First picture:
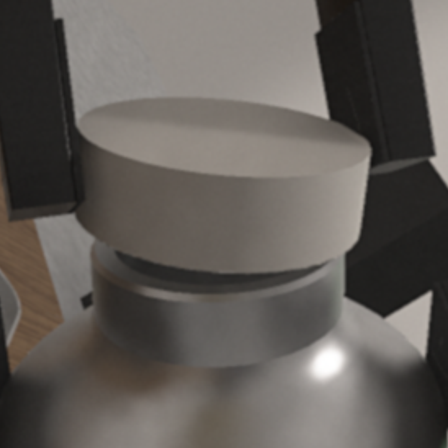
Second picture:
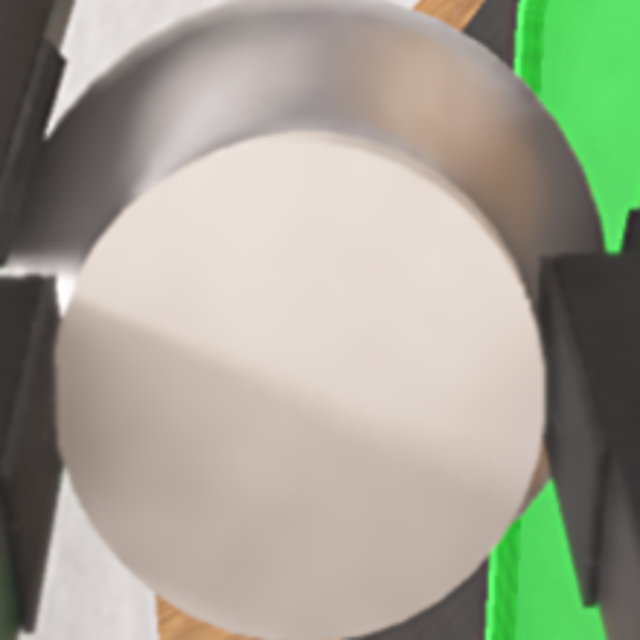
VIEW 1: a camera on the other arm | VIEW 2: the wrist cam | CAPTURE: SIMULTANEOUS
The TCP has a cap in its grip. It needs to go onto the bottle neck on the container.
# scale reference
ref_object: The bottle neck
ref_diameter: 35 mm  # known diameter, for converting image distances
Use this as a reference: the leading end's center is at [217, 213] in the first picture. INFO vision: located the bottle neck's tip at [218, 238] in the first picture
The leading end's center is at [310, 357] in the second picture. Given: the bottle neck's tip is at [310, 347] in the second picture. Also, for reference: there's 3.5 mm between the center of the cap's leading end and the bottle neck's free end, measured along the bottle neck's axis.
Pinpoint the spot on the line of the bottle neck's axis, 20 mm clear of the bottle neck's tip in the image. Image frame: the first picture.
[215, 98]

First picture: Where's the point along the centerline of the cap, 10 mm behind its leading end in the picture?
[224, 144]

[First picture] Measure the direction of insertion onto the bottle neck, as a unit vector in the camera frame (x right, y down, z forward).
[0.01, 0.97, 0.26]

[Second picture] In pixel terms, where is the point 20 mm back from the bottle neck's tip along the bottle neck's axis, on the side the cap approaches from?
[314, 404]

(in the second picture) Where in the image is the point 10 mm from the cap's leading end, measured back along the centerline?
[298, 384]

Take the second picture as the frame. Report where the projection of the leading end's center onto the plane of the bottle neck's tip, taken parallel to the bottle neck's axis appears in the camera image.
[309, 349]

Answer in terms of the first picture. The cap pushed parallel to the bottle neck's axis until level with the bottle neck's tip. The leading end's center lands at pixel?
[218, 237]

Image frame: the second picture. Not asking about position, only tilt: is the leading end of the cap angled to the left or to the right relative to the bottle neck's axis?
Right

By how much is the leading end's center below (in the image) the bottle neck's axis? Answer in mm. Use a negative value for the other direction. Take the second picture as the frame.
0.2

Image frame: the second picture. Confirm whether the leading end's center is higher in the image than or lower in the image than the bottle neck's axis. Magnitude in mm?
Lower, 0.2 mm

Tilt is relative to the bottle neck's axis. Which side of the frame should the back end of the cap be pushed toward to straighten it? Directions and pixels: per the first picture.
Left

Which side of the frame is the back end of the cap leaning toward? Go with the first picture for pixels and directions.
Right
